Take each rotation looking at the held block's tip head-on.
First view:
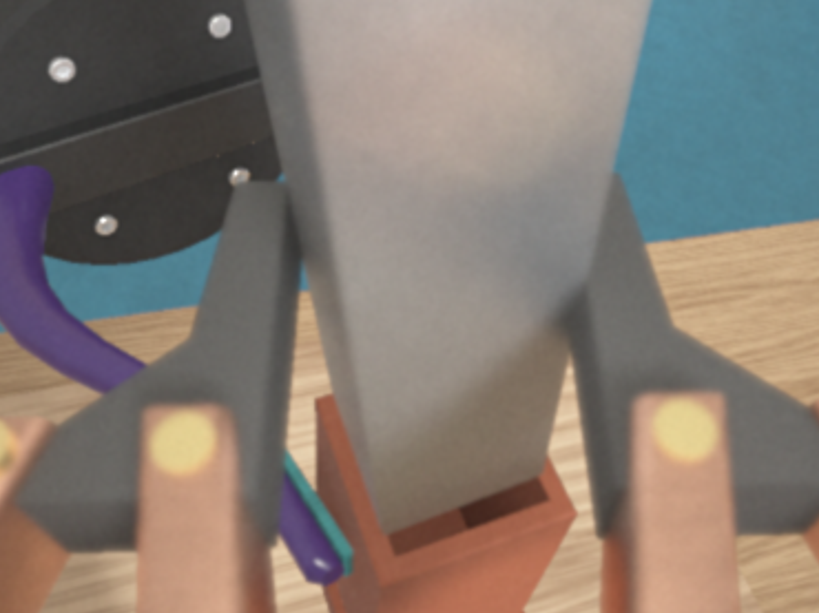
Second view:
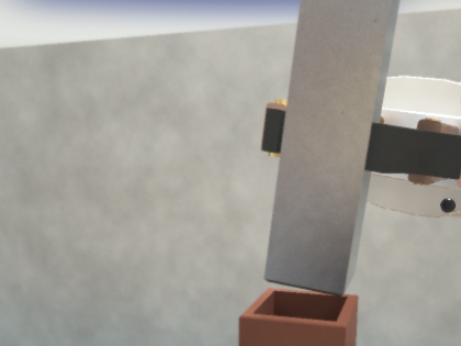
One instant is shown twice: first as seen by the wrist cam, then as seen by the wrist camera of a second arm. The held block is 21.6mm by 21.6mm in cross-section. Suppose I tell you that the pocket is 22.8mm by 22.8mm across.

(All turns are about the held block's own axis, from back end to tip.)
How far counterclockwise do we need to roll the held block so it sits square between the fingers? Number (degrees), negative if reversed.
20
